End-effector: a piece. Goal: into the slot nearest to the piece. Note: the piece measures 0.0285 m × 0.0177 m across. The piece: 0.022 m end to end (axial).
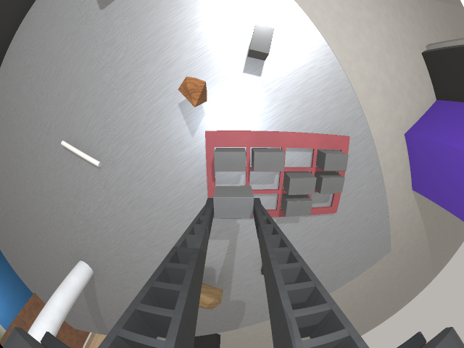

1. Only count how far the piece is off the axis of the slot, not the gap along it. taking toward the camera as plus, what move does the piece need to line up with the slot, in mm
-1.8 mm
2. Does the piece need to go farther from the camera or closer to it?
Farther from the camera, by 1.8 mm.
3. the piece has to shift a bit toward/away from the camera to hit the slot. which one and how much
away, 1.8 mm
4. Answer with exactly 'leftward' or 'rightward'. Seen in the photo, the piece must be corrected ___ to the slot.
leftward
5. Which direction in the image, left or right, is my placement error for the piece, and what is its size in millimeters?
Right, 3.0 mm
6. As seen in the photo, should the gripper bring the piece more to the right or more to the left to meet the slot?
It should bring it more to the left.
